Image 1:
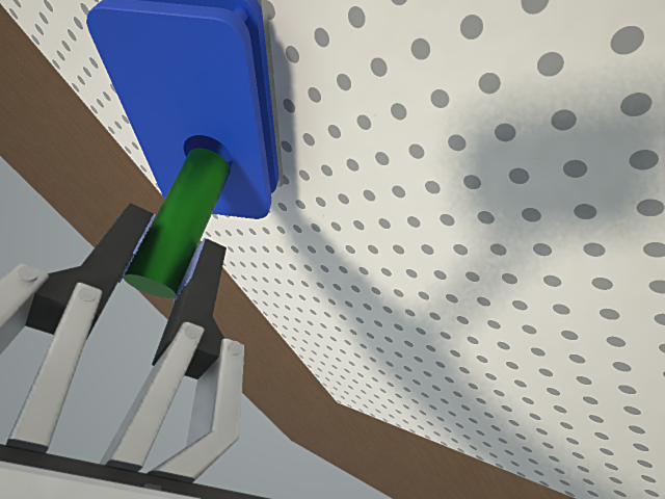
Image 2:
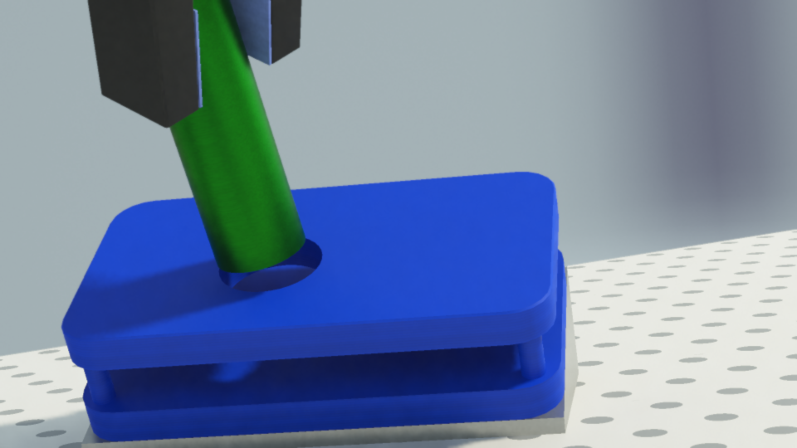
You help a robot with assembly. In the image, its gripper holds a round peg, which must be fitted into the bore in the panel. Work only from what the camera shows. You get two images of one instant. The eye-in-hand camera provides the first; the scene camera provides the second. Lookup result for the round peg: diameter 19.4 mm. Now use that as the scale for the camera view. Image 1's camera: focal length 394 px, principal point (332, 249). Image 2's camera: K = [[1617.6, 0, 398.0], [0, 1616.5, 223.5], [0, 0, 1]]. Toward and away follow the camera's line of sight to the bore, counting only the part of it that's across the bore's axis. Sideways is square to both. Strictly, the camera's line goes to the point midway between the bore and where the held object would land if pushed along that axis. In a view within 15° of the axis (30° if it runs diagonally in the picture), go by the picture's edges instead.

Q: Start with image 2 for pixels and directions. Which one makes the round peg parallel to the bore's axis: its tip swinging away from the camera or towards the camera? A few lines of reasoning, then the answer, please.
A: If it were straight, the round peg would be seen about 60° from end-on
It's seen about 67° from end-on
Its tail end leans 67 - 60 = 7° away from the camera, so its tip points towards the camera
Final answer: away

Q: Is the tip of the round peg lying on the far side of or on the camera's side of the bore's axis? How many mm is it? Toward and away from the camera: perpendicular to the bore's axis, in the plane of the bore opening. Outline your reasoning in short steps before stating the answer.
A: Image 2: tip at (261, 249), bore at (270, 262)
Image 1: tip at (209, 164), bore at (207, 155)
Let g be the gap along the axis, d the offset away from image 2's camera, and s the offset to the right in image 2
s ≈ -1.4 mm
In image 2 it looks 3.1 mm out along the axis: 0.86 g + 0.5 d = 3.1
In image 1 it looks 2.2 mm across the axis (right is positive): -0.69 d - 0.73 s = 2.2
Solving: g = 4.6 mm, d = -1.7 mm
Final answer: camera's side, 1.7 mm

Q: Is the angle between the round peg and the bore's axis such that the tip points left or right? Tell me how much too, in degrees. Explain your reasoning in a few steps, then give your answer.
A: Tip at (261, 249)
30 mm back along its center line: (218, 120)
If it were straight, that would be at (233, 123)
The difference has a component of 14.2 px left
At about 4.99 px/mm, that's 14.2 / 4.99 = 2.8 mm
Its tail end leans asin(2.8 / 30) = 5° that way, so its tip points right
Final answer: right, 5 degrees

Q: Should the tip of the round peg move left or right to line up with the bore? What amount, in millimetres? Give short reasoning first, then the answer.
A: Tip at (261, 249), bore at (270, 262)
Gap along the axis ≈ 4.6 mm
Pushed straight in, it lands at (265, 268)
Its miss has a component of 6.4 px left
Scale that way ≈ 4.75 px/mm
Offset = 6.4 / 4.75 = 1.3 mm
Final answer: right, 1.3 mm
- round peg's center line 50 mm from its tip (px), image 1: (163, 259)
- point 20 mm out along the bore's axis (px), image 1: (193, 186)
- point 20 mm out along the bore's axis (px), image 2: (252, 181)
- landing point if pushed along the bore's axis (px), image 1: (212, 157)
